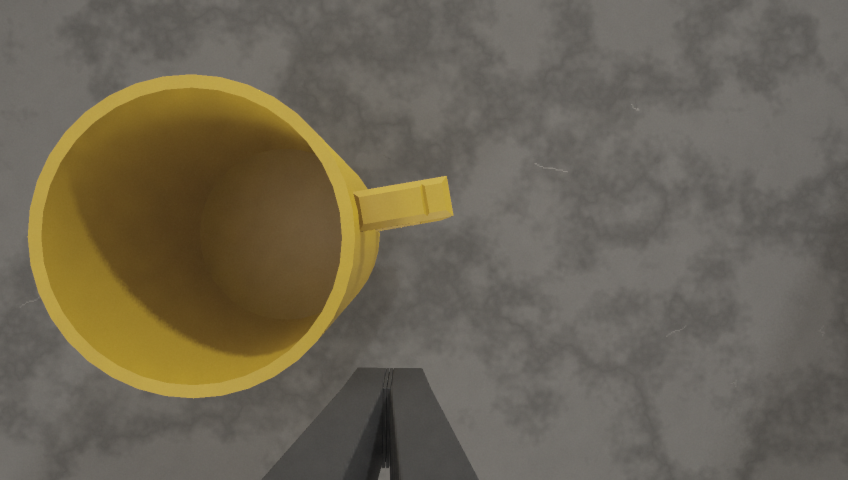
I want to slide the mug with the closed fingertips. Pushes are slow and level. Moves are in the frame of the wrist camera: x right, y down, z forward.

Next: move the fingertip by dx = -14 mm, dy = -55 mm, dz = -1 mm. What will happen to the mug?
It slides, and turns counterclockwise by about 30° (seen from above).
